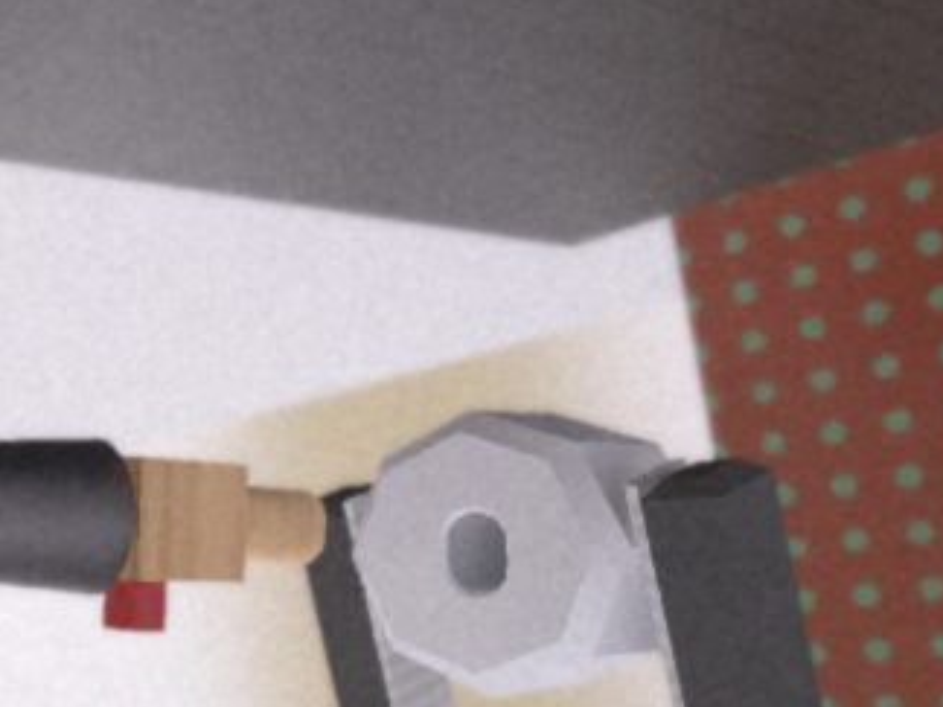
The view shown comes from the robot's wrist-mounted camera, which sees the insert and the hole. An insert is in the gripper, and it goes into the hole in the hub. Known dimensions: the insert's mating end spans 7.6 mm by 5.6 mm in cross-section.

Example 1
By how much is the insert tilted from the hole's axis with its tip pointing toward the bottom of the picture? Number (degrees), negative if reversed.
3
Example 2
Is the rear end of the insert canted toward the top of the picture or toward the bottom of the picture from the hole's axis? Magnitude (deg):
3° up
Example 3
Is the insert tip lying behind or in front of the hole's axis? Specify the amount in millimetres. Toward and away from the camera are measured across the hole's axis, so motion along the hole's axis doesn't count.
11.3 mm behind
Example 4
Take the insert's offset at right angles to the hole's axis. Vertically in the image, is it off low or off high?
High
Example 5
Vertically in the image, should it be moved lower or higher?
Lower
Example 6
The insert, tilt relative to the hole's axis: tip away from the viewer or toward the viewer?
Away
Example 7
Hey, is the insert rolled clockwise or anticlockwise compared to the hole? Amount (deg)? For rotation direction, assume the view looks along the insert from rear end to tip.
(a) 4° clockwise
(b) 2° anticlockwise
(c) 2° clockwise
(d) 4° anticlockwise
a
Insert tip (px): [301, 526]
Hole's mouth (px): [473, 552]
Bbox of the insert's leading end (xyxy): [277, 490, 326, 563]
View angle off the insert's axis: 35°
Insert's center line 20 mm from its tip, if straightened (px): [162, 530]
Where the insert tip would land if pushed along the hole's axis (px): [367, 524]
